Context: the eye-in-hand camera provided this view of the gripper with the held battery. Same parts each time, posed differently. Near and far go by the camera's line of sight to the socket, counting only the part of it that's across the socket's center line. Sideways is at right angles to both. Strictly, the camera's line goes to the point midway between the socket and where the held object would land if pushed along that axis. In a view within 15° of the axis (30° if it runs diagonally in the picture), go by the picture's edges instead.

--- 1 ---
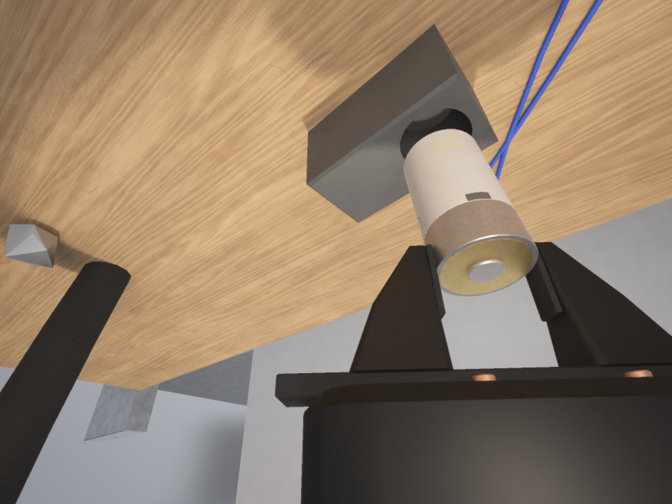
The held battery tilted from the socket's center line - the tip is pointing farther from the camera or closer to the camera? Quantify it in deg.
Farther, 4.3°
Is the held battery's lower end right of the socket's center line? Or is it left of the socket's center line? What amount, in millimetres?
Left, 1.0 mm
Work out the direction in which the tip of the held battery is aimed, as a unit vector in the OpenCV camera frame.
[-0.04, -0.76, 0.65]

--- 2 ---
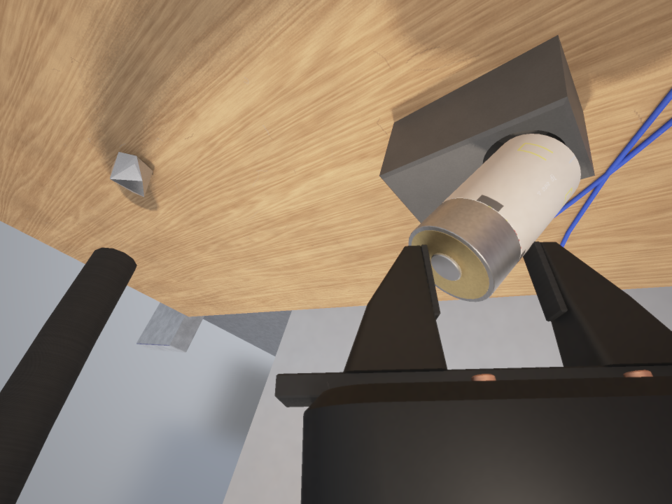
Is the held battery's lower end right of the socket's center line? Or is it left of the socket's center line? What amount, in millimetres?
Right, 4.0 mm
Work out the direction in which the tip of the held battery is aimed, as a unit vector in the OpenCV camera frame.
[0.70, -0.61, 0.36]

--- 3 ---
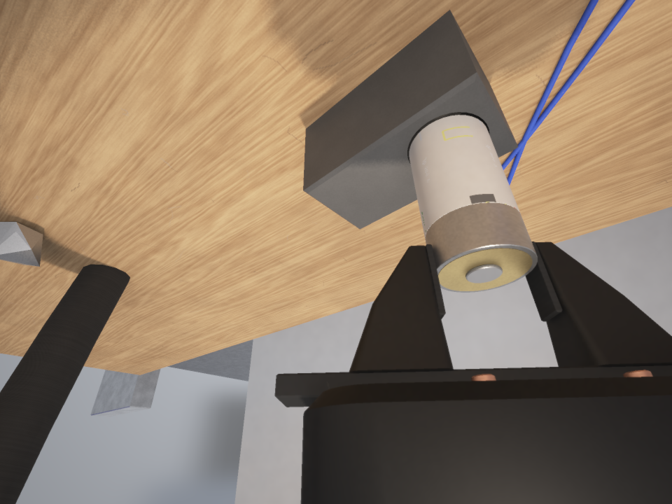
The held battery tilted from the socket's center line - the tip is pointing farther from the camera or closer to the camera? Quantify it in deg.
0.0°
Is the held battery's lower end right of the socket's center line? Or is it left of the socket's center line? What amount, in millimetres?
0.0 mm
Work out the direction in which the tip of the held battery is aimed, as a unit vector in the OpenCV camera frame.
[-0.02, -0.85, 0.53]
